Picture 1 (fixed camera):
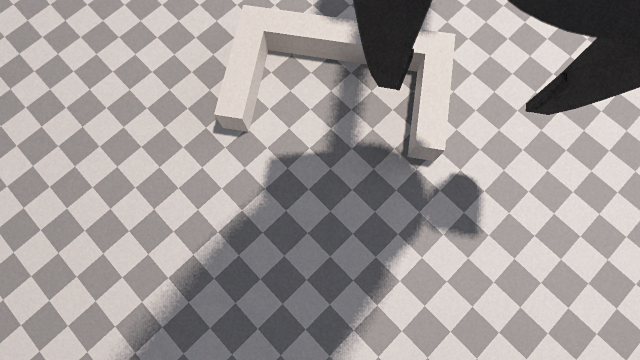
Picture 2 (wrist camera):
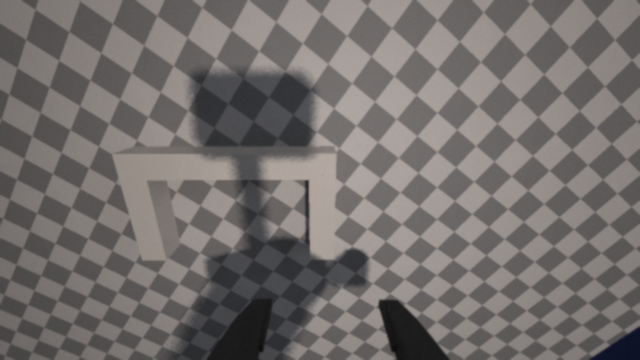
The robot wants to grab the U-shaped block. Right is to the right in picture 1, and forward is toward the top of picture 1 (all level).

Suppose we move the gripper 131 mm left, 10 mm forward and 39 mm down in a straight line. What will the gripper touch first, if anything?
Nothing
